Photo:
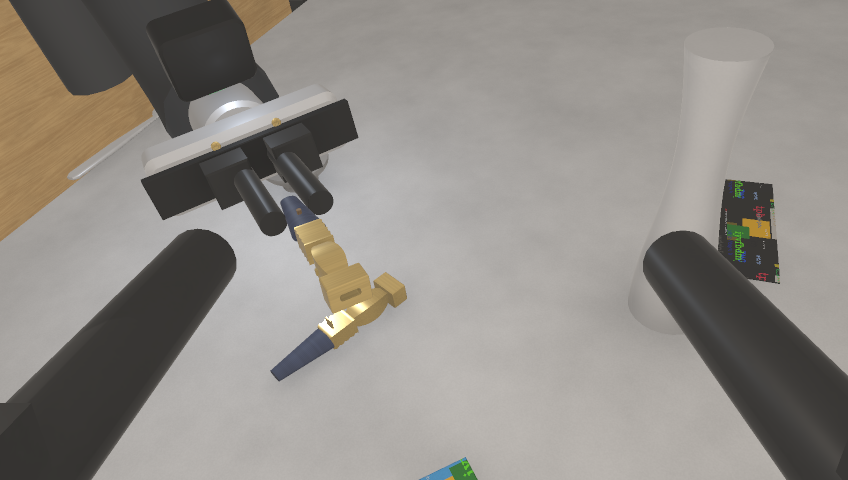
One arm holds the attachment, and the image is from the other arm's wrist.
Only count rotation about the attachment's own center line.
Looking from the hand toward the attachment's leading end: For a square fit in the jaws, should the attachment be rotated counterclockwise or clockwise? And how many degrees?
Clockwise, 5 degrees
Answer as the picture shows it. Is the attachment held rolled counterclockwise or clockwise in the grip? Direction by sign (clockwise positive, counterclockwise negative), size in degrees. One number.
5
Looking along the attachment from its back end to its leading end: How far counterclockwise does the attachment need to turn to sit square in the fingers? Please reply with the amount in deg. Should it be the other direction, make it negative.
-5
